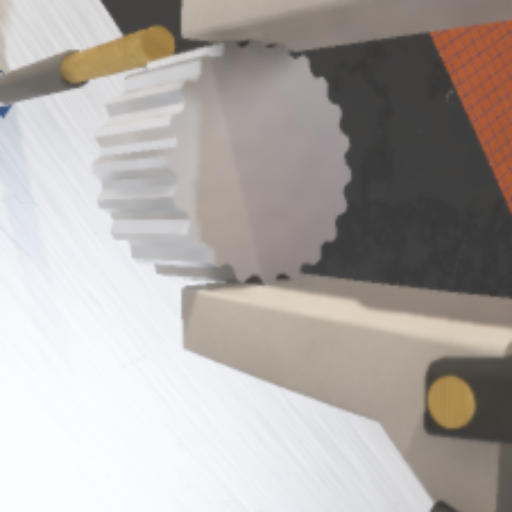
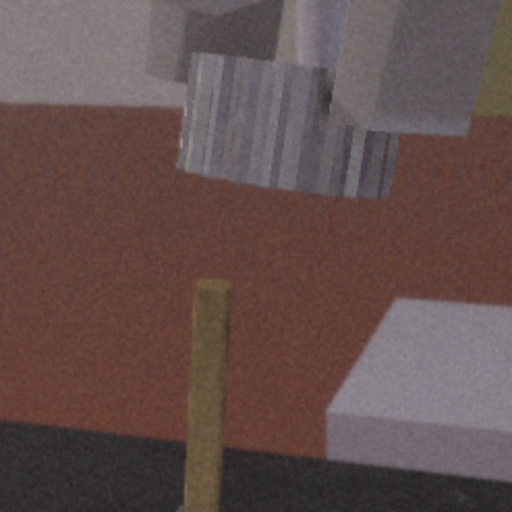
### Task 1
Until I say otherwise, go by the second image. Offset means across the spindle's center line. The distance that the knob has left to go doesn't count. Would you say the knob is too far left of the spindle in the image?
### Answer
No
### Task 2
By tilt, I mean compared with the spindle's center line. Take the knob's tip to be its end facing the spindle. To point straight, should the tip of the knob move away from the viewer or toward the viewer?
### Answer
away
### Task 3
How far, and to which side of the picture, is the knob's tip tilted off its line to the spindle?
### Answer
4.7° to the left
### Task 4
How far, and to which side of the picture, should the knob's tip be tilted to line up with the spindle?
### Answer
4.7° to the right
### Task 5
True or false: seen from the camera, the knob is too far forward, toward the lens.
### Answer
True
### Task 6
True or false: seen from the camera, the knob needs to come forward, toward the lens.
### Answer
False
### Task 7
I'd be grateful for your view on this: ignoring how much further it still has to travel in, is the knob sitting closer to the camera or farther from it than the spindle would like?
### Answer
closer
